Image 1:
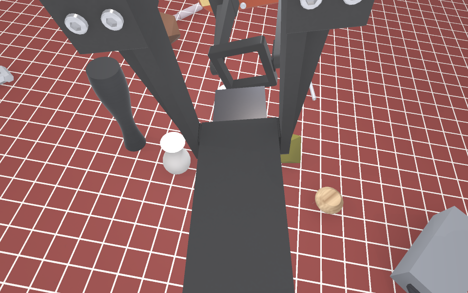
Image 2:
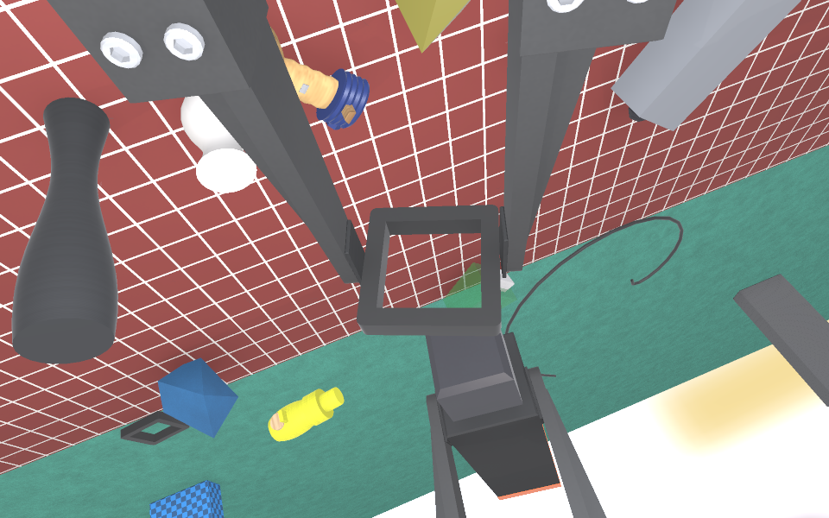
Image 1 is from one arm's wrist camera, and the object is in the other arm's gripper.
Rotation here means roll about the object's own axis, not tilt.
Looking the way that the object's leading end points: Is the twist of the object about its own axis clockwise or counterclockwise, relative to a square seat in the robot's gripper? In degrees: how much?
clockwise, 4 degrees
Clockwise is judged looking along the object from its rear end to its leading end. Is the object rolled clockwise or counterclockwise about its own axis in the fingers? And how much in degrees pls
clockwise, 4 degrees
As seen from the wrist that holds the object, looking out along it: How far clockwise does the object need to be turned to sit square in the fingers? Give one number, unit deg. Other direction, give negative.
-4
